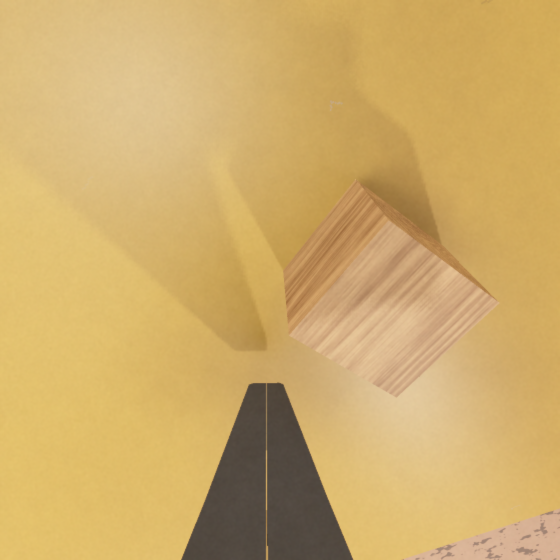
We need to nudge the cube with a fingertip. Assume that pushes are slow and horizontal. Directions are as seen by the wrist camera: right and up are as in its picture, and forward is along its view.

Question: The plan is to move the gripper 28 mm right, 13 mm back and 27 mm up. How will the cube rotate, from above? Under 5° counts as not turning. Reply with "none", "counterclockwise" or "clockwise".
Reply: counterclockwise

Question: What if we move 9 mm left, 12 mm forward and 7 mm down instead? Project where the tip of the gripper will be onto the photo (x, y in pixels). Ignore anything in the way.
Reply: (241, 397)

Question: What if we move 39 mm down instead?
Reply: (266, 507)

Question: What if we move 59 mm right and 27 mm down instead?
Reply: (450, 471)
